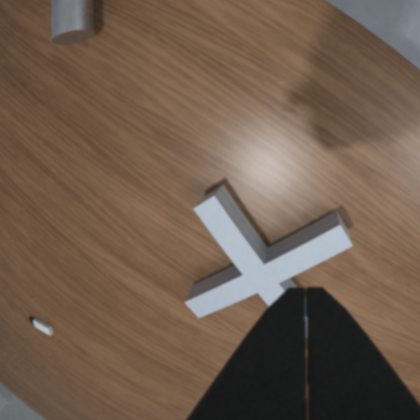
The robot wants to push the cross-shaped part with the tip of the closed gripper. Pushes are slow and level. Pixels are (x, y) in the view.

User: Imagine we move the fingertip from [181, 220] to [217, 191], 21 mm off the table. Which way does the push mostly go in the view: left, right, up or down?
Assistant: right

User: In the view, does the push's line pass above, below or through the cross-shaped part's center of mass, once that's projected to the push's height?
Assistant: Above it

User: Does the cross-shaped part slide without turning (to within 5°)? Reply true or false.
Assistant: false
